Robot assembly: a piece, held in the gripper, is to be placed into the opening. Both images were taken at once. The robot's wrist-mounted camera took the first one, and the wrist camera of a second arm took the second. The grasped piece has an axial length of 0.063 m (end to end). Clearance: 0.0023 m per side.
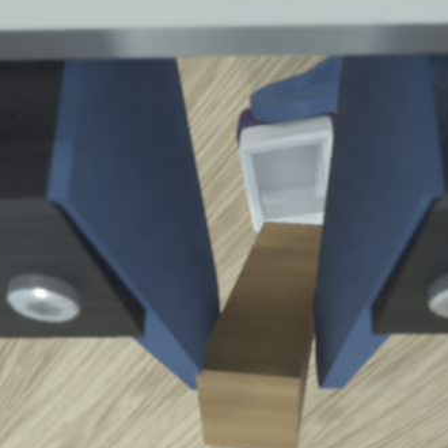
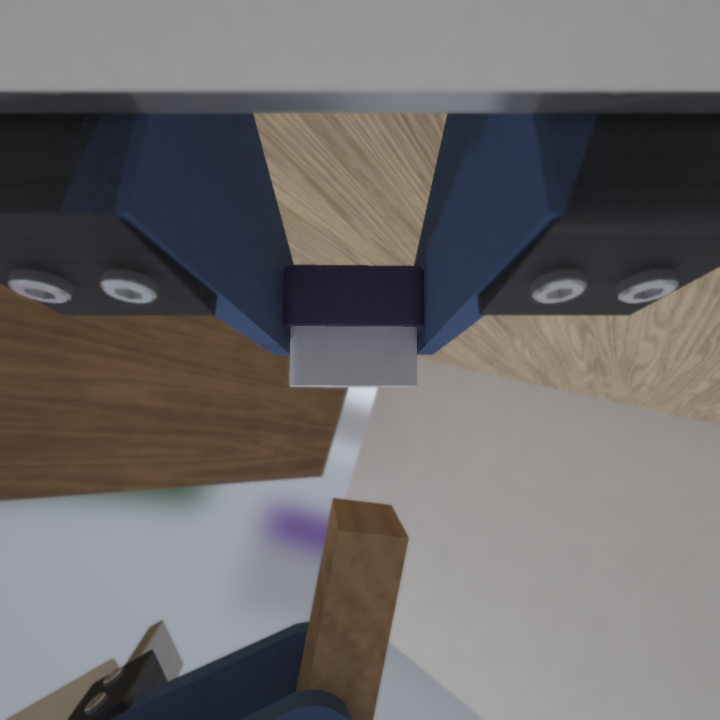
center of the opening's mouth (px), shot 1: (290, 186)
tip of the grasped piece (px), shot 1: (293, 253)
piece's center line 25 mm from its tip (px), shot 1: (280, 298)
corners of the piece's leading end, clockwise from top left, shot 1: (263, 220), (326, 224), (321, 283), (264, 279)
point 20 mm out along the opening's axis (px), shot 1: (290, 222)
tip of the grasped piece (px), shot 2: (368, 516)
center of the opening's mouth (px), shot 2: (353, 386)
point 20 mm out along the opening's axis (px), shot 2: (353, 474)
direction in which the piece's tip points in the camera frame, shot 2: [0.19, -0.98, -0.02]
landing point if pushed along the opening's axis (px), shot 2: (368, 386)
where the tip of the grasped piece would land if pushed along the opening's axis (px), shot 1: (293, 198)
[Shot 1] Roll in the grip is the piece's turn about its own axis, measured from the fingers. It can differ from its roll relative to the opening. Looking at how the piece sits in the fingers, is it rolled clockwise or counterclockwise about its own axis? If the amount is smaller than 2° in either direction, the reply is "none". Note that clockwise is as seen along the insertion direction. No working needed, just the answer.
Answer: none
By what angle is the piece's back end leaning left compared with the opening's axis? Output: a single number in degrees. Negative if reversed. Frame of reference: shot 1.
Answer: 7
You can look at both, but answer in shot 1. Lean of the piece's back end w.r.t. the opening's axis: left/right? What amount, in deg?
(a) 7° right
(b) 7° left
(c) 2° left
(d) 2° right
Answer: b
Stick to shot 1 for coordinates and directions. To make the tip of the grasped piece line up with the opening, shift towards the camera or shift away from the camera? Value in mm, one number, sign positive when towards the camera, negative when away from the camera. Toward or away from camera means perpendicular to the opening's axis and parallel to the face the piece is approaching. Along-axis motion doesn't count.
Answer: 3.3
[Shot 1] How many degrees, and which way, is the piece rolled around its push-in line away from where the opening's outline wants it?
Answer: 9° clockwise.
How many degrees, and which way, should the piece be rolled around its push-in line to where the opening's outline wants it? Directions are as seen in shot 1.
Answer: 9° counterclockwise.
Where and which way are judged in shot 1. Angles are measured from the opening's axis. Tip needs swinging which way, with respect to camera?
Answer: Toward the camera.
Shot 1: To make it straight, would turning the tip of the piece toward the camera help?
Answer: Yes
